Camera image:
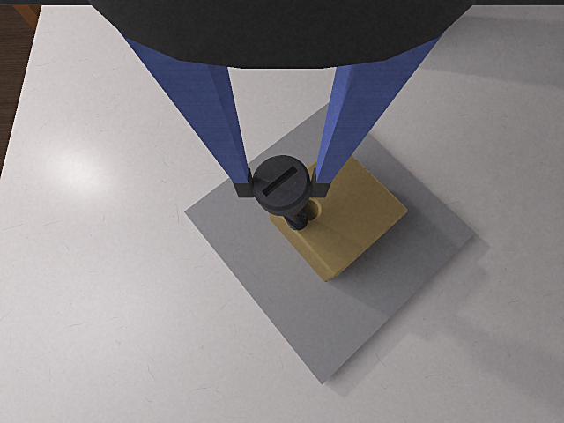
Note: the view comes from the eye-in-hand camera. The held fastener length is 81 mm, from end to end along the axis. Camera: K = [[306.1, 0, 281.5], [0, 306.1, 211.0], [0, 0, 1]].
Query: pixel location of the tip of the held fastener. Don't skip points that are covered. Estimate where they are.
[297, 220]

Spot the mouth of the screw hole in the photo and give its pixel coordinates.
[307, 209]

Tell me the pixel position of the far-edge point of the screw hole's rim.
[309, 199]

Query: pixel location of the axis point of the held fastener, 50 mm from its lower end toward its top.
[288, 200]

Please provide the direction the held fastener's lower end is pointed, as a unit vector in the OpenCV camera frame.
[0.16, 0.28, 0.95]

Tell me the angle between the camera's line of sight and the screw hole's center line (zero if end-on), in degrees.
18°

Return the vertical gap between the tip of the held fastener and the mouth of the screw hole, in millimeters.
1.3 mm

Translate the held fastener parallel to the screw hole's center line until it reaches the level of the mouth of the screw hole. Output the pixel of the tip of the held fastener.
[297, 221]

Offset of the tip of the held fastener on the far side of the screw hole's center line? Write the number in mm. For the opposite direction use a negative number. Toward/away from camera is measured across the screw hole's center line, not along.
-11.0

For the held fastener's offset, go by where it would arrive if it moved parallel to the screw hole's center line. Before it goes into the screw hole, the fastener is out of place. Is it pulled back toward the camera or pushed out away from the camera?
Pulled back

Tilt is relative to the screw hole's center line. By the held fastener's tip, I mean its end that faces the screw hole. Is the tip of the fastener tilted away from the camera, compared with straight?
Yes
